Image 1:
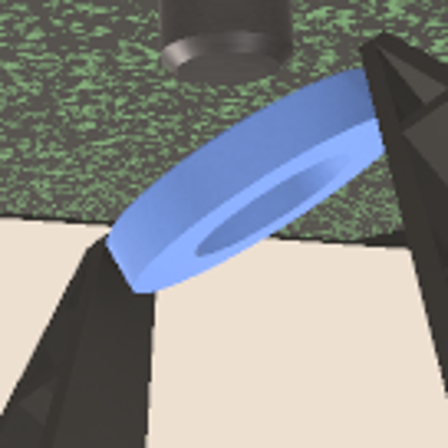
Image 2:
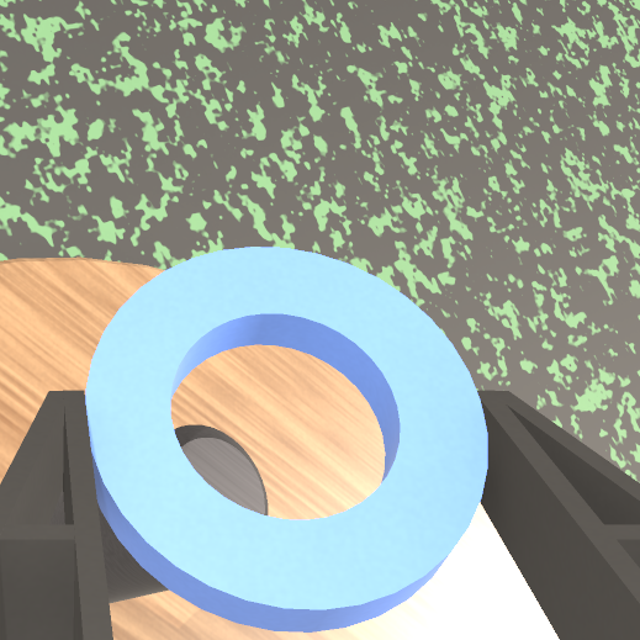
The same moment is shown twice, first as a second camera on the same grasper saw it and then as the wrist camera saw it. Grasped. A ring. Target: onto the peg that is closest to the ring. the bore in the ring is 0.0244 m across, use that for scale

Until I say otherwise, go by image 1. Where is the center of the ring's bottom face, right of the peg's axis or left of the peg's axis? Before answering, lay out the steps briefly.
Leading end at [246, 161], peg at [228, 69]
Gap along the axis ≈ 11.7 mm
Pushed straight on, it lands at [241, 77]
Its miss has a component of 13.4 px right
Scale that way ≈ 7.46 px/mm
Offset = 13.4 / 7.46 = 1.8 mm
=> Right
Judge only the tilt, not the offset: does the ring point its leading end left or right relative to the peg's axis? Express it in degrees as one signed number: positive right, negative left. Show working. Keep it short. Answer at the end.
Leading end at [246, 161]
10 mm back along its center line: [286, 225]
If it were straight, that would be at [250, 236]
The difference has a component of 37.3 px right
At about 7.7 px/mm, that's 37.3 / 7.7 = 4.8 mm
Its rear end leans asin(4.8 / 10) = 29° that way, so its leading end points left
=> -29
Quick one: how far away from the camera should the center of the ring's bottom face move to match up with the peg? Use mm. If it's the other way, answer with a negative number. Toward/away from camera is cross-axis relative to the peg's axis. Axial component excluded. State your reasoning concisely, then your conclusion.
Image 1: leading end at [246, 161], peg at [228, 69]
Image 2: leading end at [274, 440], peg at [216, 496]
Let g be the gap along the axis, d the offset away from image 1's camera, and s the offset to the right in image 1
s ≈ 1.8 mm
In image 1 it looks 12.3 mm out along the axis: 0.95 g + 0.31 d = 12.3
In image 2 it looks -3.9 mm across the axis (down is positive): -0.71 d - 0.71 s = -3.9
Solving: g = 11.7 mm, d = 3.7 mm
=> -3.7
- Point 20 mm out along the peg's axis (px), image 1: [235, 218]
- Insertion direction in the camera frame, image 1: [-0.04, -0.95, 0.29]
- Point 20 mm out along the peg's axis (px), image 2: [325, 462]
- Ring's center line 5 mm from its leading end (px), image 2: [281, 419]
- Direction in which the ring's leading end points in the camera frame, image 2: [0.00, 0.61, 0.79]
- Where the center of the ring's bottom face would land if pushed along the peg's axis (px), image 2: [214, 461]
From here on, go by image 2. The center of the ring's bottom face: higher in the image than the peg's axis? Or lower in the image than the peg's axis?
Higher
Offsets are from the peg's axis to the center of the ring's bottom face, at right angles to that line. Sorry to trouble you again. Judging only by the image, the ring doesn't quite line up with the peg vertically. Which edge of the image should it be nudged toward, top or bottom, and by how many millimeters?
Bottom, 3.9 mm
